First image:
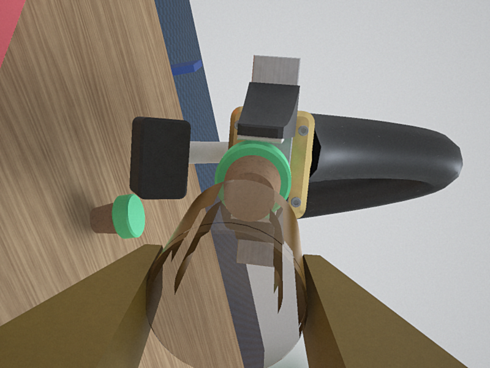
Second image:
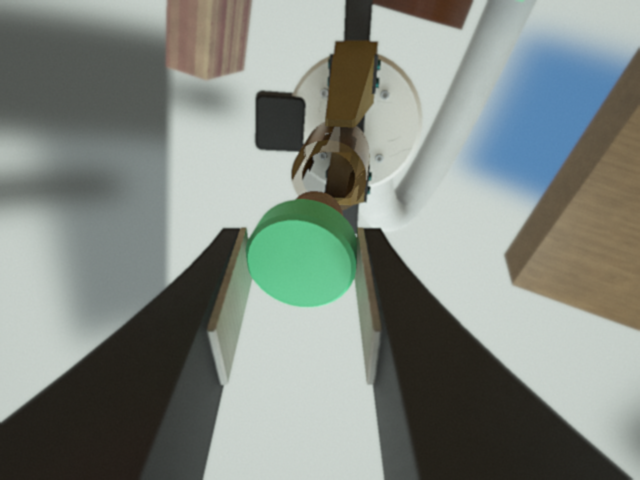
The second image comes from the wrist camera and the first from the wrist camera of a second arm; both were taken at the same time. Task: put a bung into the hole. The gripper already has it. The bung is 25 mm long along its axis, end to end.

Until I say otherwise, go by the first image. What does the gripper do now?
It's lined up and straight, so guide it straight in.
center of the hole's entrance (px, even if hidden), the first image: [240, 235]
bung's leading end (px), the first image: [249, 197]
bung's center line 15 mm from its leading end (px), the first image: [252, 183]
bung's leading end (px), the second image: [316, 215]
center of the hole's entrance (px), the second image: [328, 178]
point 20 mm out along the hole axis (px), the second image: [319, 203]
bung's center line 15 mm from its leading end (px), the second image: [306, 243]
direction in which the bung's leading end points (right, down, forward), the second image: [0.15, -0.51, 0.85]
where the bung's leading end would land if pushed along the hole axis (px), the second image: [328, 178]
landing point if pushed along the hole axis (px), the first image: [240, 236]
